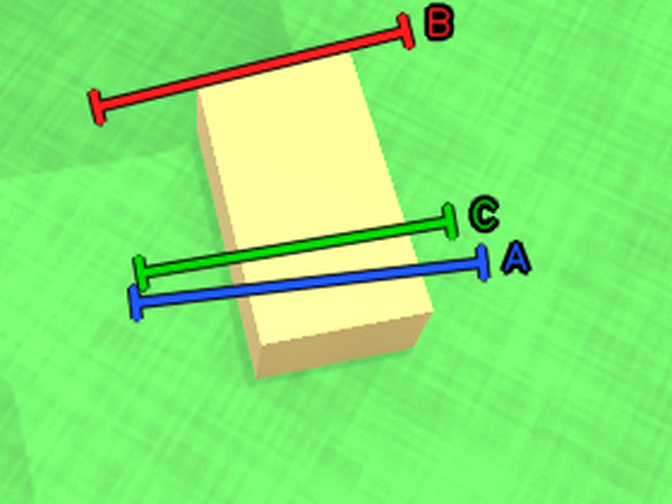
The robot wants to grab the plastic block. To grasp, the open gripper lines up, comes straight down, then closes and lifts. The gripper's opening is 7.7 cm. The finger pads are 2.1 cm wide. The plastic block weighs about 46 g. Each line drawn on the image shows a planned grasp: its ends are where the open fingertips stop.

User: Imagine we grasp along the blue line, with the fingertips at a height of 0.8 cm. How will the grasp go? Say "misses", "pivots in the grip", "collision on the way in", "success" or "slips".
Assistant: success
